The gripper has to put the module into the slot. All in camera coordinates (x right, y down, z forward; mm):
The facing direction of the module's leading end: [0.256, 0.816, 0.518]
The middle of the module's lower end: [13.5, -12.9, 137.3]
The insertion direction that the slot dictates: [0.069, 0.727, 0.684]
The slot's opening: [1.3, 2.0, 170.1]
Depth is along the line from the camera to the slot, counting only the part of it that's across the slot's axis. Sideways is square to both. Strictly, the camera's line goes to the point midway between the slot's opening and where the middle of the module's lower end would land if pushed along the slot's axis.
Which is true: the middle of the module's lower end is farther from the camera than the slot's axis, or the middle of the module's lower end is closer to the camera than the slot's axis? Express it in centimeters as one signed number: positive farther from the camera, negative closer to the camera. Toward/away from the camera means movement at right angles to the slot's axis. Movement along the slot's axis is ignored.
-1.4

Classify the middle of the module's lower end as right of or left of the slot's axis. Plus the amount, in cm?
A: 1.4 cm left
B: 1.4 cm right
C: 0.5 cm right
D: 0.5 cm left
B

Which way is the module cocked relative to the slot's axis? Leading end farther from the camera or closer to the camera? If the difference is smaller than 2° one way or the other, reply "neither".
closer

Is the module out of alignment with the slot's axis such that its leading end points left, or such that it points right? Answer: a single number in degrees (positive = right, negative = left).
+11.0
